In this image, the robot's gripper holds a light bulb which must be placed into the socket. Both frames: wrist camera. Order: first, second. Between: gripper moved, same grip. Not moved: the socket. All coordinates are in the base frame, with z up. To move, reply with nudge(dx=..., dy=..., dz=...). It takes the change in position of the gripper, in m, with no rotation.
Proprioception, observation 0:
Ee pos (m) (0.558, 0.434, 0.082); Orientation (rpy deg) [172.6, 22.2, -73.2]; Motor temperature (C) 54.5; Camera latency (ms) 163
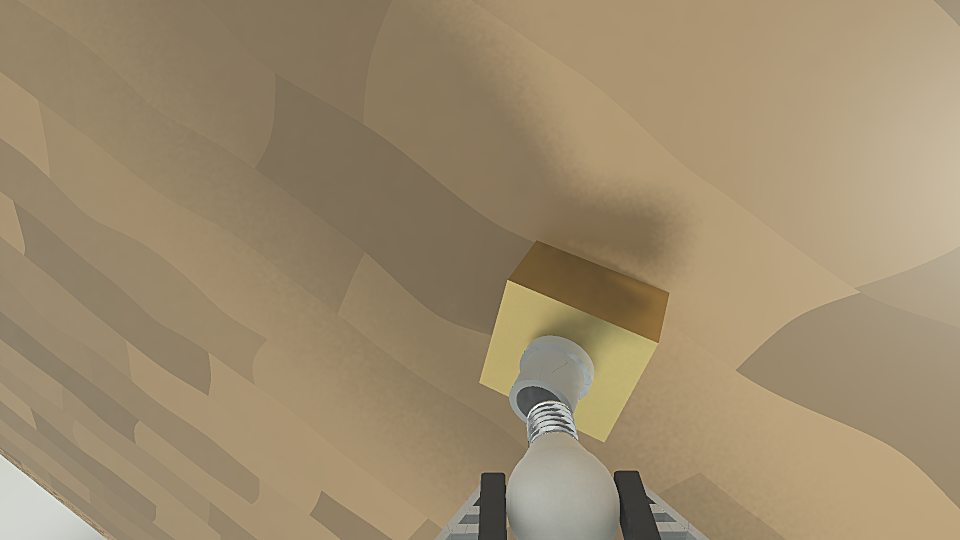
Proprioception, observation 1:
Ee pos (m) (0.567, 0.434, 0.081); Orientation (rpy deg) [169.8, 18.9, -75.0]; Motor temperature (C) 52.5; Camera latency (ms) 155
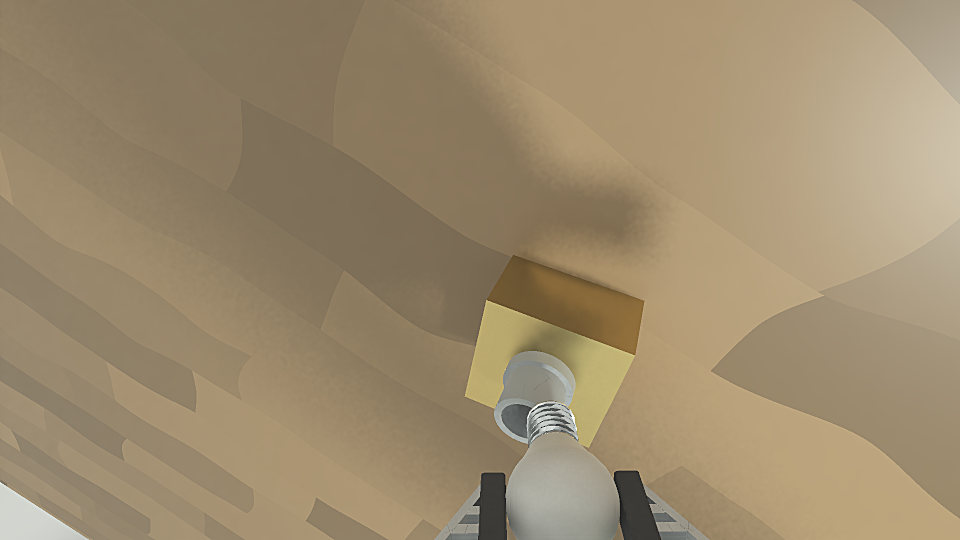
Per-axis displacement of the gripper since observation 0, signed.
(0.009, 0.000, -0.001)
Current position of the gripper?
(0.567, 0.434, 0.081)
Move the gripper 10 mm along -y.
nudge(dx=0.000, dy=-0.010, dz=0.000)
